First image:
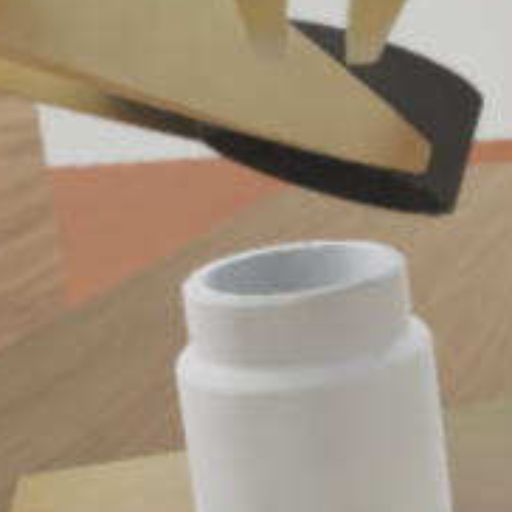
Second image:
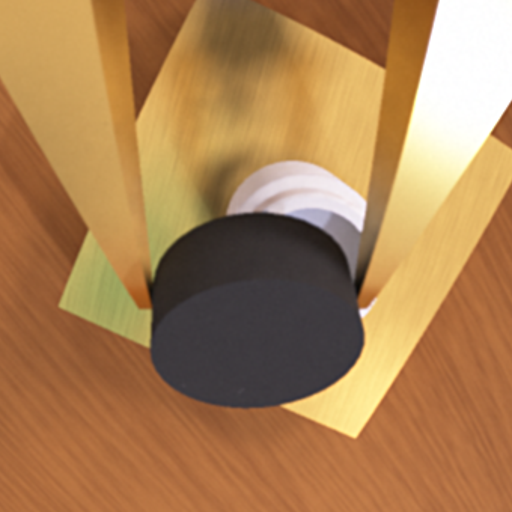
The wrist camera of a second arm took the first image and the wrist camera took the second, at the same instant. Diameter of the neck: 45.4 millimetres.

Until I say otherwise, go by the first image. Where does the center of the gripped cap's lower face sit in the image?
x=322, y=174
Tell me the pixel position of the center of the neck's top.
x=293, y=268
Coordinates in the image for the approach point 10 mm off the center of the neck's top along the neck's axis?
x=286, y=220
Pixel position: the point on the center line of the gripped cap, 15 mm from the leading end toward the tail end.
x=344, y=99
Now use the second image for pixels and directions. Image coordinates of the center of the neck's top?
x=310, y=269
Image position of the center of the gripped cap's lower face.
x=252, y=286
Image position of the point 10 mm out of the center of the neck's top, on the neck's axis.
x=315, y=279
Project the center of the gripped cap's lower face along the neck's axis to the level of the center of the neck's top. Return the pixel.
x=250, y=264
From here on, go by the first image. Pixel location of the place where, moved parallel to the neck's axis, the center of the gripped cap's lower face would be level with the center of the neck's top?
x=336, y=283
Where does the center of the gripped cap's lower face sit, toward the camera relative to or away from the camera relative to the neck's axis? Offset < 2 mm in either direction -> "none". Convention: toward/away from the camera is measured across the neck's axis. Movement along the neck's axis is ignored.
Toward
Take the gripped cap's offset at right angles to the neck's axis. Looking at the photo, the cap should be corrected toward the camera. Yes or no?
No
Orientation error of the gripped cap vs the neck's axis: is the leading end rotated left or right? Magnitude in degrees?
24 degrees left
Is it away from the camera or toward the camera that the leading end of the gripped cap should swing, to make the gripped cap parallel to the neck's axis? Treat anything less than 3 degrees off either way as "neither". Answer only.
Away
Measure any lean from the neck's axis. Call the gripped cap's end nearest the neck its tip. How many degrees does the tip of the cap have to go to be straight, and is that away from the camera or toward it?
20°, away from the camera
